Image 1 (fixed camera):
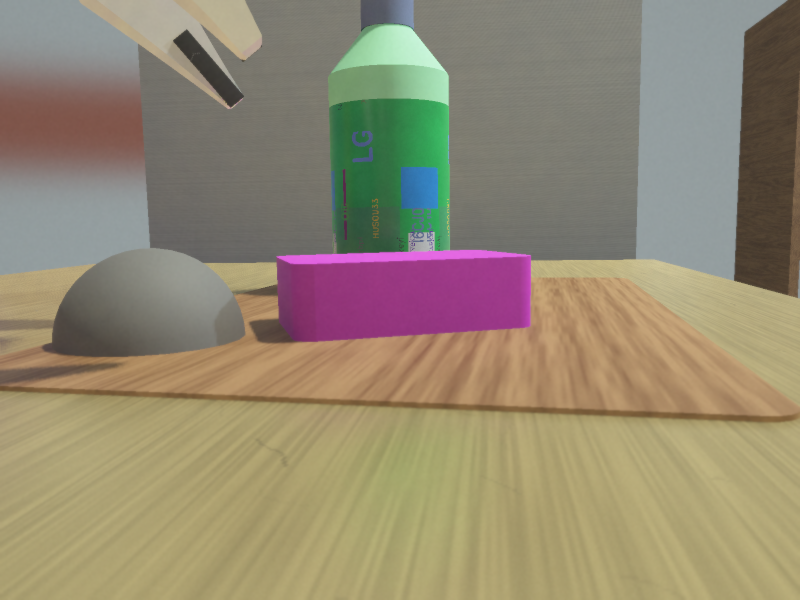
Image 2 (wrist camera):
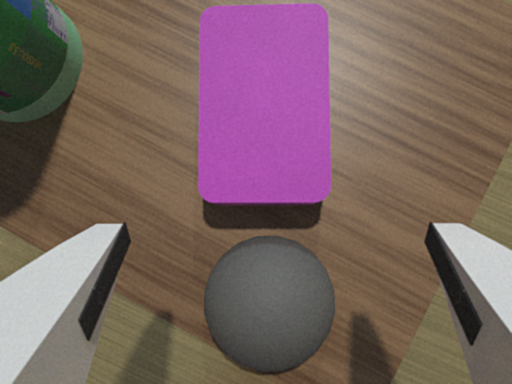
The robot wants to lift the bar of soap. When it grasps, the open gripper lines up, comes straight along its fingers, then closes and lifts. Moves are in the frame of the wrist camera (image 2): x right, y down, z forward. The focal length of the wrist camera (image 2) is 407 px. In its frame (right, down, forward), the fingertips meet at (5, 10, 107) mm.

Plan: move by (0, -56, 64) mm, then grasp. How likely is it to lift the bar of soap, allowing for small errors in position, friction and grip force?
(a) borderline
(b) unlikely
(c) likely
a
